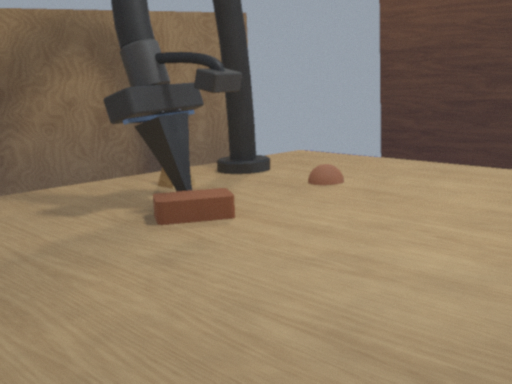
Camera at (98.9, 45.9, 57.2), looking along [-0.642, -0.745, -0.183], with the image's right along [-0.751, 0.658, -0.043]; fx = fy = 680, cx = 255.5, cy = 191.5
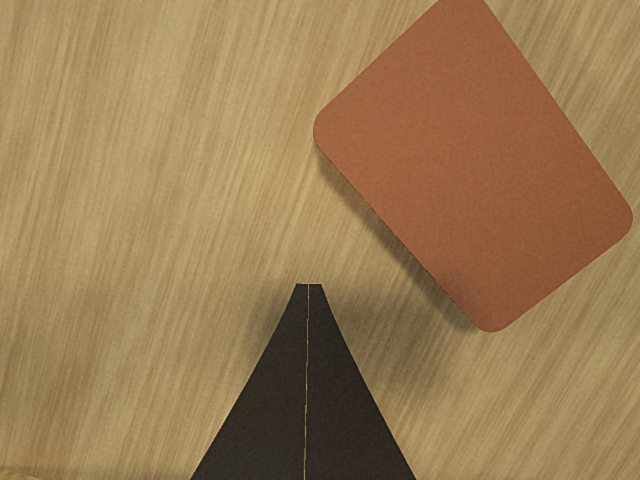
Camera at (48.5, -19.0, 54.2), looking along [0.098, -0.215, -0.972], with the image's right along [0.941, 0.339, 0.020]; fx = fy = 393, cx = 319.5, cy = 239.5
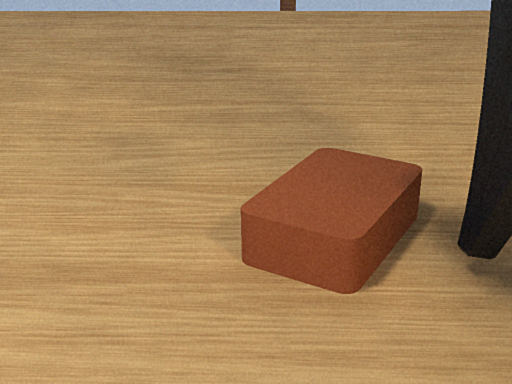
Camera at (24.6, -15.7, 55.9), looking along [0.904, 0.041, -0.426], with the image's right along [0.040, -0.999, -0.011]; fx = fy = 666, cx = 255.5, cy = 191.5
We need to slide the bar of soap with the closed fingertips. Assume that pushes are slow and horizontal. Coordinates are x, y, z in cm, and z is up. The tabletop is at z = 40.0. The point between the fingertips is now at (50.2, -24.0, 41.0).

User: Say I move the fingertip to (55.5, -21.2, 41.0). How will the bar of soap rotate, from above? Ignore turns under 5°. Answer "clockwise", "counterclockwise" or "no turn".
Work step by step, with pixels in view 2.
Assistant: The push goes from (308, 297) to (475, 273).
In view 2, it goes mostly right.
The center of mass is at (461, 174). Projected to the push's height, it's at (457, 173).
The push's line passes below the center of mass.
Pushing right, below the center of mass, turns it counterclockwise.
Answer: counterclockwise
